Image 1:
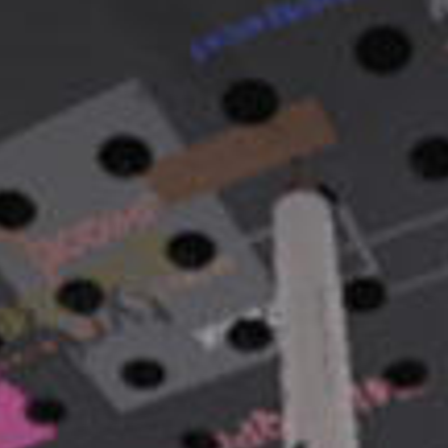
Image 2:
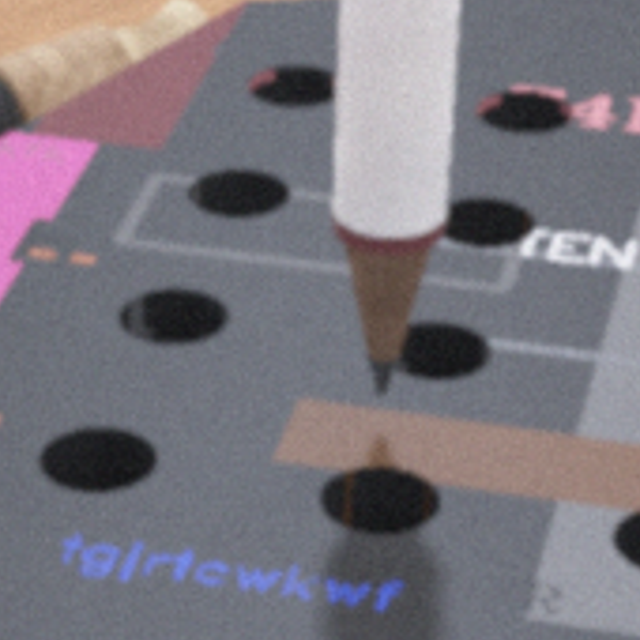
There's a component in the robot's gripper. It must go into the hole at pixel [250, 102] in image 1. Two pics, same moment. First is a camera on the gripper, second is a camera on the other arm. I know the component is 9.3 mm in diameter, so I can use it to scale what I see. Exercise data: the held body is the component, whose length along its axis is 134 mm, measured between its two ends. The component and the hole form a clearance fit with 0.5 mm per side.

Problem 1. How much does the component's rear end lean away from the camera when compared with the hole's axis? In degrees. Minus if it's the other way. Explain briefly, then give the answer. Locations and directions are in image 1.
Leading end at [295, 157]
50 mm back along its center line: [313, 343]
If it were straight, that would be at [313, 343]
The difference has a component of 0.0 px further from the camera
At about 5.01 px/mm, that's 0.0 / 5.01 = 0.0 mm
Its rear end leans asin(0.0 / 50) = 0° that way
Answer: 0

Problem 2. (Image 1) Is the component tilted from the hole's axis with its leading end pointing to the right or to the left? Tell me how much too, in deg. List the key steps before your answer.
Leading end at [295, 157]
50 mm back along its center line: [313, 343]
If it were straight, that would be at [313, 343]
The difference has a component of 0.0 px to the left
At about 6.91 px/mm, that's 0.0 / 6.91 = 0.0 mm
Its rear end leans asin(0.0 / 50) = 0° that way
Answer: 0°

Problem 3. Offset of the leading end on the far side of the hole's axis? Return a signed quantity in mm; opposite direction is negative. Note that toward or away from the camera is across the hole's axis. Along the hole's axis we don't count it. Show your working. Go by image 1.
Image 1: leading end at [295, 157], hole at [250, 102]
Image 2: leading end at [381, 391], hole at [380, 499]
Let g be the gap along the axis, d the offset away from image 1's camera, and s the offset to the right in image 1
s ≈ 7.1 mm
In image 1 it looks 10.2 mm out along the axis: 0.51 g + 0.86 d - 0.03 s = 10.2
In image 2 it looks 9.4 mm out along the axis: 0.83 g + 0.47 d + 0.3 s = 9.4
Solving: g = 2.9 mm, d = 10.4 mm
Answer: 10.4

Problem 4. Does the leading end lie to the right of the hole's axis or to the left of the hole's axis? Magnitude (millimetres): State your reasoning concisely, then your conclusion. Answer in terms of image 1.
Leading end at [295, 157], hole at [250, 102]
Gap along the axis ≈ 2.7 mm
Pushed straight in, it lands at [294, 149]
Its miss has a component of 40.7 px to the right
Scale that way ≈ 5.76 px/mm
Offset = 40.7 / 5.76 = 7.1 mm
Answer: right, 7.1 mm

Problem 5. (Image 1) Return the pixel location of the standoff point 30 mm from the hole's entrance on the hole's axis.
[255, 199]

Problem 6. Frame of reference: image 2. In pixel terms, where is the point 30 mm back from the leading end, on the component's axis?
[396, 69]

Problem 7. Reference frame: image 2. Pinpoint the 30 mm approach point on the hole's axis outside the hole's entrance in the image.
[395, 175]

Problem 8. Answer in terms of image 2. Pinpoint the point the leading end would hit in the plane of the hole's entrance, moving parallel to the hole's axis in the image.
[380, 418]
